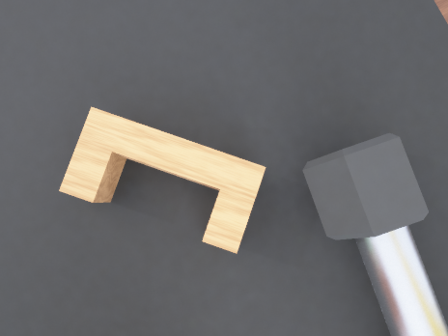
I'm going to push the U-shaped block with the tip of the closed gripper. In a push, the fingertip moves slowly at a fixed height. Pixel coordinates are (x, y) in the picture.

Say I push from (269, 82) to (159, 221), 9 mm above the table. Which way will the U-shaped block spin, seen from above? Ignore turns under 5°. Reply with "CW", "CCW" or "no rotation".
CW
